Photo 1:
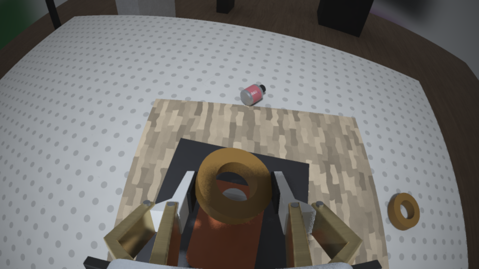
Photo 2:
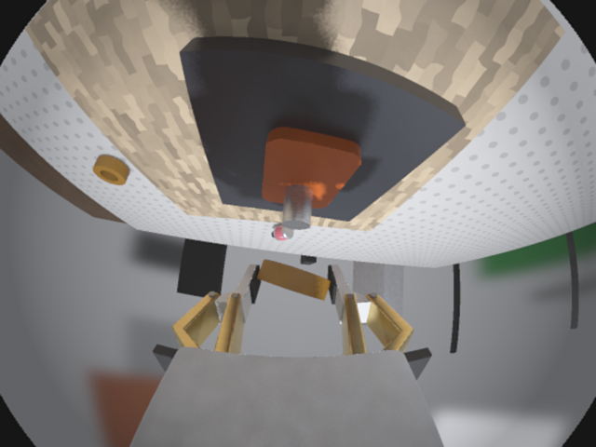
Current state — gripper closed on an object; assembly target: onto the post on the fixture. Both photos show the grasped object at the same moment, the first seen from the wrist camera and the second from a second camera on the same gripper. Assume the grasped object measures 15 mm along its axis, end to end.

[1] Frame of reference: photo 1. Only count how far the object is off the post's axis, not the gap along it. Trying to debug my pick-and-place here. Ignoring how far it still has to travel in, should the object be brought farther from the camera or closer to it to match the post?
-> Farther

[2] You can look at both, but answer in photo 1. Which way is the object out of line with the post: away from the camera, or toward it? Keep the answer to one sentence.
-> It is out of line toward the camera.

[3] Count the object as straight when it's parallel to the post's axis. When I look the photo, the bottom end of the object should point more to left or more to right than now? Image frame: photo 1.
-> right
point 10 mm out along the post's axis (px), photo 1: (234, 196)
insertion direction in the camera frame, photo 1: [-0.08, 0.60, 0.79]
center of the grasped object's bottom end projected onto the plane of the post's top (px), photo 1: (229, 206)
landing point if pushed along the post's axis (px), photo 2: (300, 223)
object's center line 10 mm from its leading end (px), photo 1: (234, 184)

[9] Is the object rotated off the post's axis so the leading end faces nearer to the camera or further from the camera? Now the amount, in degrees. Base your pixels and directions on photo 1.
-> 2 deg nearer

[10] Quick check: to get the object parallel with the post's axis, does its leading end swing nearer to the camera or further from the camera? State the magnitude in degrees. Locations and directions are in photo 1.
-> 2 deg further
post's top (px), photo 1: (233, 200)
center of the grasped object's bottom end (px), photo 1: (231, 189)

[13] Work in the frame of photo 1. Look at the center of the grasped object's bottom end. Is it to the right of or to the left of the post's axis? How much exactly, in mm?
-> 3 mm left

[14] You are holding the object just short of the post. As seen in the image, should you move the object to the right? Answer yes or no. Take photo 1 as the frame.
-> Yes
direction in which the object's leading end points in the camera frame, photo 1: [-0.31, 0.59, 0.75]
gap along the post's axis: 40 mm
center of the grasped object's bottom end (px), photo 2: (296, 271)
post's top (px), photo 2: (295, 225)
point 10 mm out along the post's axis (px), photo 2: (294, 236)
